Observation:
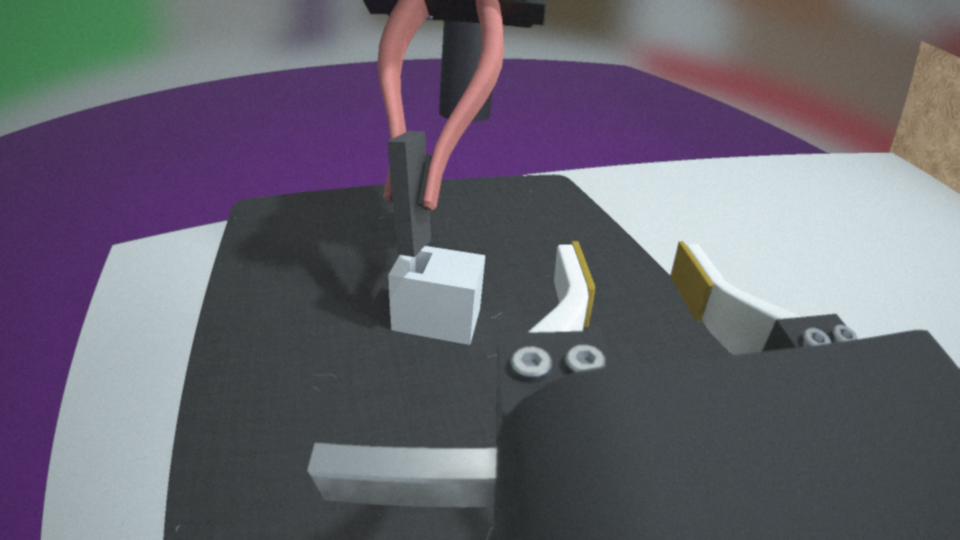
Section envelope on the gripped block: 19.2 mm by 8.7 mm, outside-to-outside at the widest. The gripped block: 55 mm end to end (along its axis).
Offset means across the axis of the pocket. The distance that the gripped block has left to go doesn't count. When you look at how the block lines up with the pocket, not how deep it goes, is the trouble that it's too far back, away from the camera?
No

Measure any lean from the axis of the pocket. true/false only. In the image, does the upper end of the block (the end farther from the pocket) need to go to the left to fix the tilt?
false

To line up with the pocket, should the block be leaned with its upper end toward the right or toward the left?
Its upper end should be leaned toward the right.

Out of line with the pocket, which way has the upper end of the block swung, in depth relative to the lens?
Away from the lens

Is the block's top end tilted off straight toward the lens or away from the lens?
Away from the lens, 5.4 degrees.

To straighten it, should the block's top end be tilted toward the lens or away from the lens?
Toward the lens, 5.4 degrees.

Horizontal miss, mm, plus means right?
-2 mm

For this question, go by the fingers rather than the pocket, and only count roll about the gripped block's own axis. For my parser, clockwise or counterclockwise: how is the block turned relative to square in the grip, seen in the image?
clockwise

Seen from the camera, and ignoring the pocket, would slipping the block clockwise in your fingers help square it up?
No

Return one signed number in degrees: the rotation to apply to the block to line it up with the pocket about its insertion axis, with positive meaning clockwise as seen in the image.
-9.2

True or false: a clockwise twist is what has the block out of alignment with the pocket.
True
